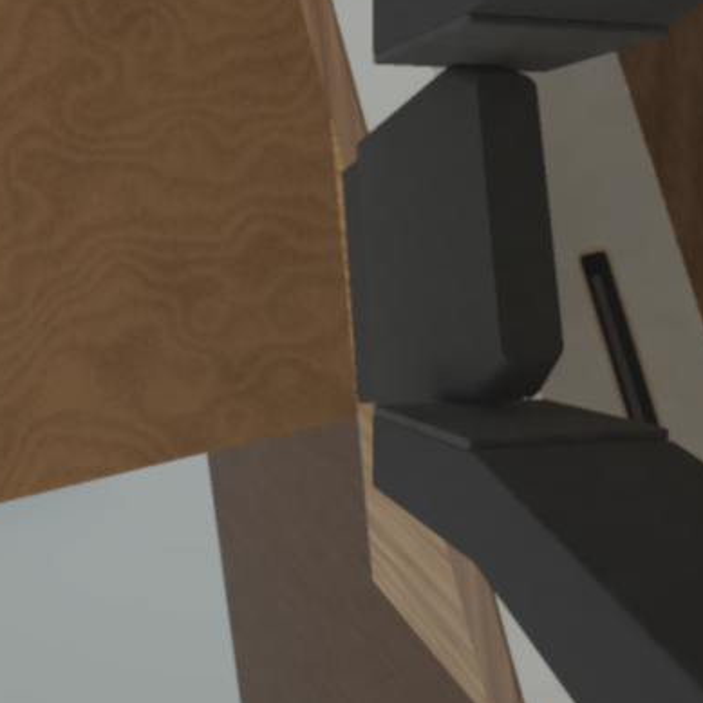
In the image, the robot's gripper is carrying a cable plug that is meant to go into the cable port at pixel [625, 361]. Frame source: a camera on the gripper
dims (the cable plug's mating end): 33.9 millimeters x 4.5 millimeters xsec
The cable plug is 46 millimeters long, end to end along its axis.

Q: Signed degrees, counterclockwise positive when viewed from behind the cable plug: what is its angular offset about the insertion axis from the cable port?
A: -11

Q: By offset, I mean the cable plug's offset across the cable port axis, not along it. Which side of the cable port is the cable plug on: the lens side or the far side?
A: the lens side

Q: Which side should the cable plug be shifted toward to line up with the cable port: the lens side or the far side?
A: the far side
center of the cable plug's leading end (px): (363, 284)
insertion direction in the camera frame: [-0.20, 0.22, 0.95]
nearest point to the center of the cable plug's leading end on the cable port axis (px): (631, 360)
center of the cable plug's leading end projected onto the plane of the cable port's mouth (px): (359, 286)
